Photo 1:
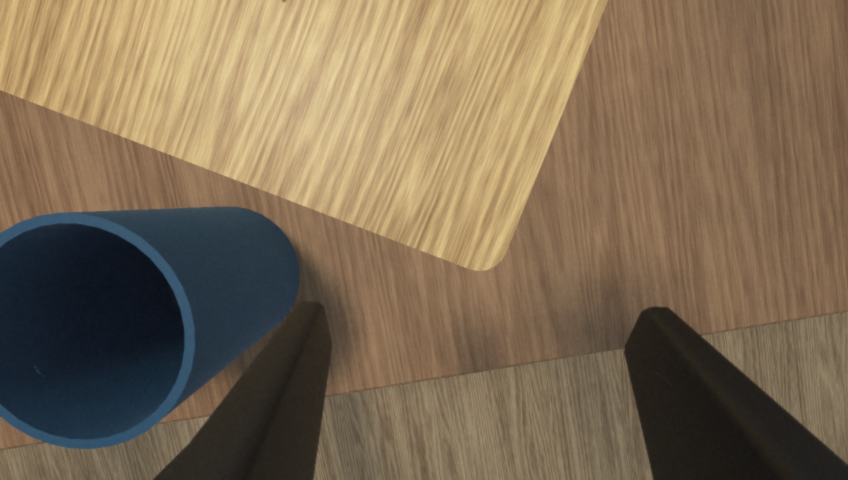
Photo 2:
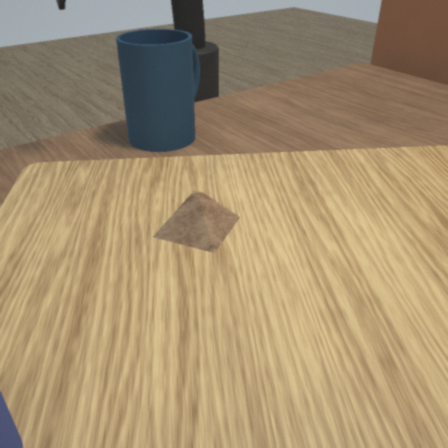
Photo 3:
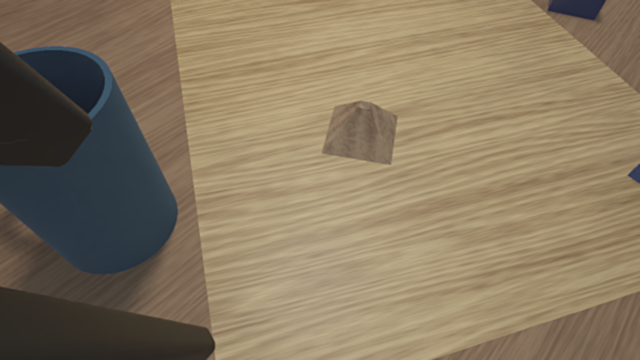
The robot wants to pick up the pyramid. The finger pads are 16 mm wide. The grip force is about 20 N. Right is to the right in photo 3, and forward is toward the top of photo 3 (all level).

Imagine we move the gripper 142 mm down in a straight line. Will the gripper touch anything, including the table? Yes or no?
Yes
